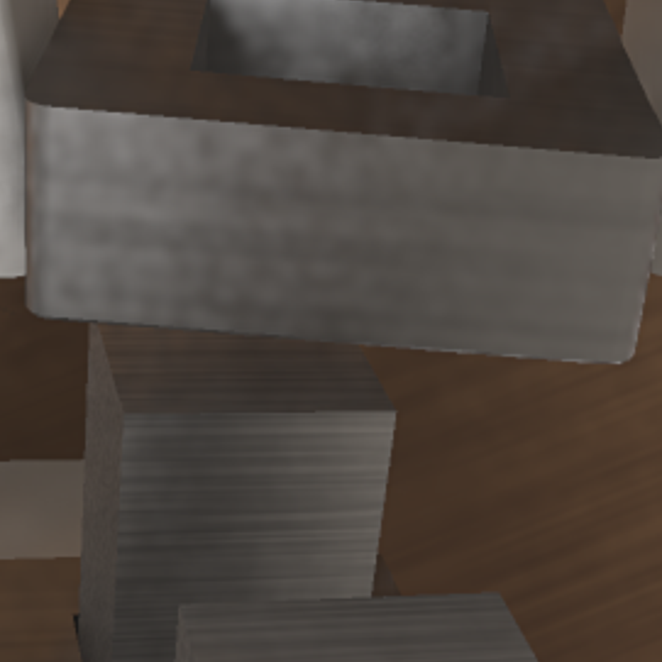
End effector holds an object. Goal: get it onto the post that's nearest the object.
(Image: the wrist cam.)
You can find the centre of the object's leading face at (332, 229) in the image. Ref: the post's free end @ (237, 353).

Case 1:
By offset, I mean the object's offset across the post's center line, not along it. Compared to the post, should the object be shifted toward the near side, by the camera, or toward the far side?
Toward the near side, 1.5 mm.
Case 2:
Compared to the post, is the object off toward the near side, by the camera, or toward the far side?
Toward the far side, 1.5 mm.
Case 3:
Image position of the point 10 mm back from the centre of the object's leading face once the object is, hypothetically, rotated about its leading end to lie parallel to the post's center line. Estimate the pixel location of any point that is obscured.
(351, 60)
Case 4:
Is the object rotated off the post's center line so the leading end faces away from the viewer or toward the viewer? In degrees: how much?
Away, 1°
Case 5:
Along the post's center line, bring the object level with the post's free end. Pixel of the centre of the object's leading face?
(319, 351)
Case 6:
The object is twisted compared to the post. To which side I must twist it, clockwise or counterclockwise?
Counterclockwise
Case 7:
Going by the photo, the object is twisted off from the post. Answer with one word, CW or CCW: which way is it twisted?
CW
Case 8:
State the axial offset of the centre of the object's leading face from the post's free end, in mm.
7.9 mm
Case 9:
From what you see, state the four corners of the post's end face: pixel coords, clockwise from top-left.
(90, 299), (334, 300), (396, 411), (123, 414)
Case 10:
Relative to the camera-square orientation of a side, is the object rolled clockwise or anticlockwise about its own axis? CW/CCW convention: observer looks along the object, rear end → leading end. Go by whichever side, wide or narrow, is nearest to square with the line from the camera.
Anticlockwise
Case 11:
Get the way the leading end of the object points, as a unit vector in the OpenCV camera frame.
[-0.09, 0.84, 0.53]
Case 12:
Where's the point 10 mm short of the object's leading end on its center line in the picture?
(348, 61)
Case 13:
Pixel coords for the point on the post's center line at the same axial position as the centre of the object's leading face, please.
(247, 229)
